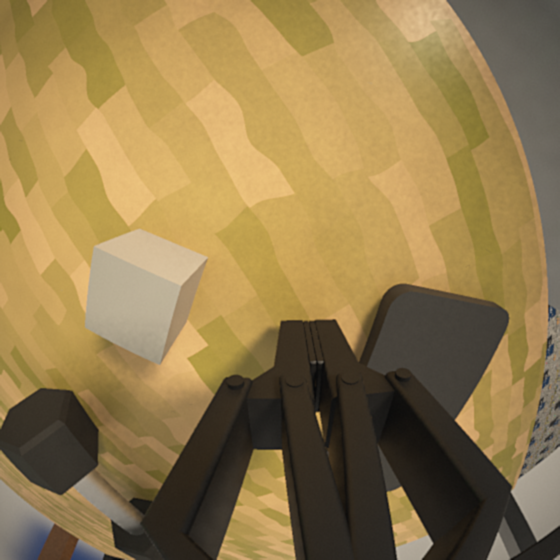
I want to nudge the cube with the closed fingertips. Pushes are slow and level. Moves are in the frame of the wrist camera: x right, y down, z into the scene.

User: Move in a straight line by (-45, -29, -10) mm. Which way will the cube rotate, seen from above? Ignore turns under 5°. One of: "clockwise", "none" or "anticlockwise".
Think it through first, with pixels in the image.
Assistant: The push goes from (307, 344) to (188, 271).
In the image, it goes mostly left.
The center of mass is at (146, 291). Projected to the push's height, it's at (155, 283).
The push's line passes above the center of mass.
Pushing left, above the center of mass, turns it counterclockwise.
Answer: anticlockwise

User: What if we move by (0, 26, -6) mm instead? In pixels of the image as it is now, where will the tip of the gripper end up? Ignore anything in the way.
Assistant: (307, 409)
